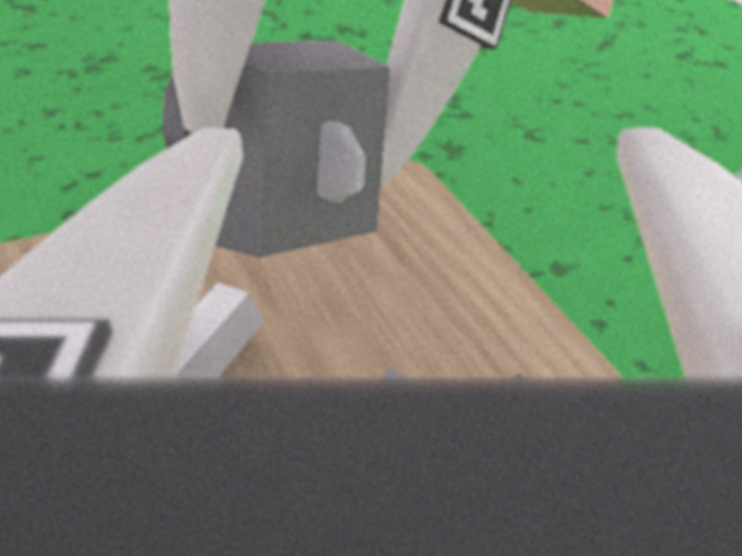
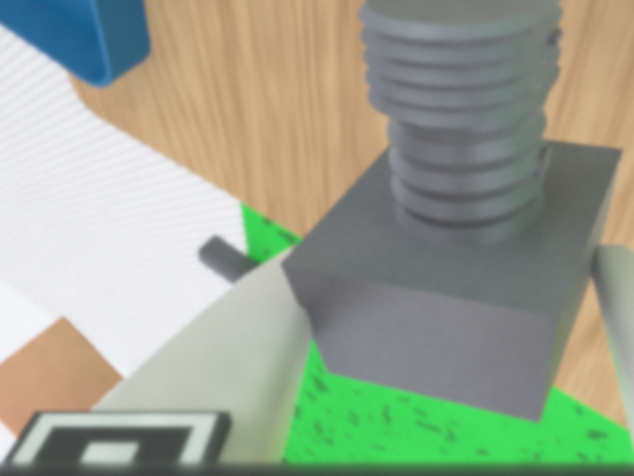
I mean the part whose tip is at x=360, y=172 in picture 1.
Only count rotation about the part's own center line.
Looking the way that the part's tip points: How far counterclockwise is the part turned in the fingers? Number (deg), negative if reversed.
-20

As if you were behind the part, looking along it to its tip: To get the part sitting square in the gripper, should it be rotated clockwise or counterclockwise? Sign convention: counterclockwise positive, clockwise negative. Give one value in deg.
20

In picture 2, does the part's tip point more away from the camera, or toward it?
away

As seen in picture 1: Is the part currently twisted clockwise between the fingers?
no
